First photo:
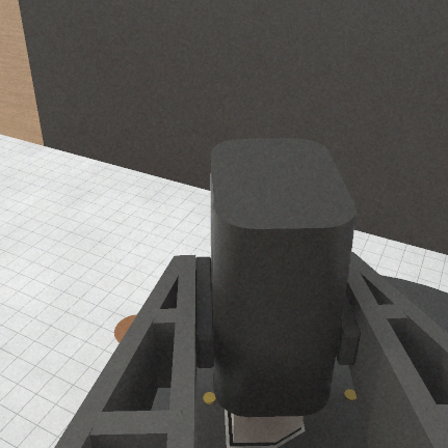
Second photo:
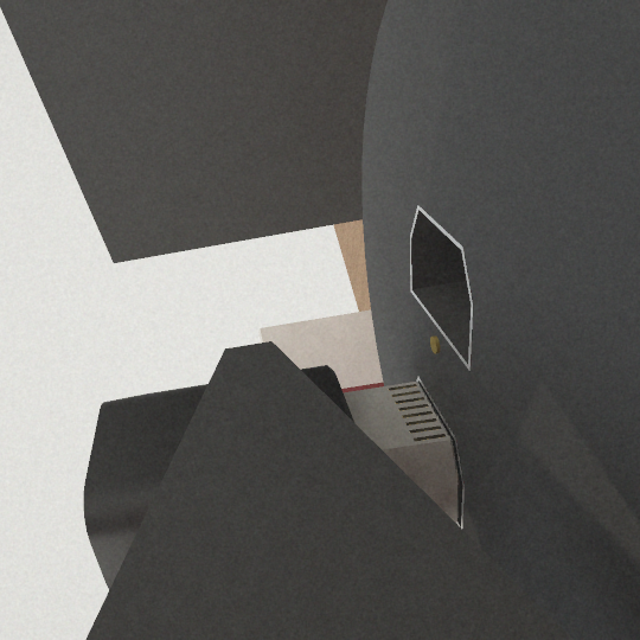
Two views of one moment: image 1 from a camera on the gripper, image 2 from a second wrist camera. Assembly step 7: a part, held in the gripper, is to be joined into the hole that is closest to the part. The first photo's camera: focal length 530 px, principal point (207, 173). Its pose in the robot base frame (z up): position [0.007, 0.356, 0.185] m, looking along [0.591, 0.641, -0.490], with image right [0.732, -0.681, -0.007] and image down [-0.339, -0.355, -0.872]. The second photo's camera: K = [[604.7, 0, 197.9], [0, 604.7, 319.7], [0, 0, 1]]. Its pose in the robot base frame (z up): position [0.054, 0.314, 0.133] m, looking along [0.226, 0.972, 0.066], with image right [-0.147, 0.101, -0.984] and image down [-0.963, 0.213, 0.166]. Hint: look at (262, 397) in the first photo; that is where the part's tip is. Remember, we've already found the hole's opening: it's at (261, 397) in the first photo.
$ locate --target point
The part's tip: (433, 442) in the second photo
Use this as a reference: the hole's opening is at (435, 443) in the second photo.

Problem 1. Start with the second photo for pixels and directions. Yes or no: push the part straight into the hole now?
Yes. It's lined up and straight, so slide it straight in.
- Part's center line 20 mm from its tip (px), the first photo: (268, 304)
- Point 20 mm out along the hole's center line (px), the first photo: (267, 305)
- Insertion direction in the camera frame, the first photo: [0.01, 0.87, 0.49]
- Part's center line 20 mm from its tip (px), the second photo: (272, 466)
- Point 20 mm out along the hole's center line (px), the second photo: (274, 467)
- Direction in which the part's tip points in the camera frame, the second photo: [0.98, -0.16, -0.07]
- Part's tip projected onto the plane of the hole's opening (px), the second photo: (435, 442)
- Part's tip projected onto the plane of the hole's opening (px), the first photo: (262, 397)

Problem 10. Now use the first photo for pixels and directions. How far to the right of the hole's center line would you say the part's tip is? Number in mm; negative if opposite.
0.3
